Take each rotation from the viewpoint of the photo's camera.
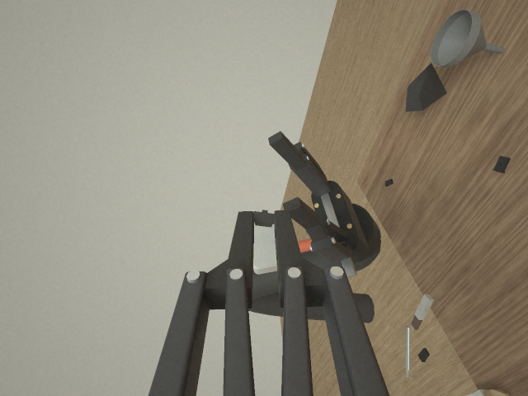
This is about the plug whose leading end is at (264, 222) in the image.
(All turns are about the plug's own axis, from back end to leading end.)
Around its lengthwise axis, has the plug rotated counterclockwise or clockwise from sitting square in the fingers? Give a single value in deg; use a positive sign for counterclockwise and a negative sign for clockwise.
-9

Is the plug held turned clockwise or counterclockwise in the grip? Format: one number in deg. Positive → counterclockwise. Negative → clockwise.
-9
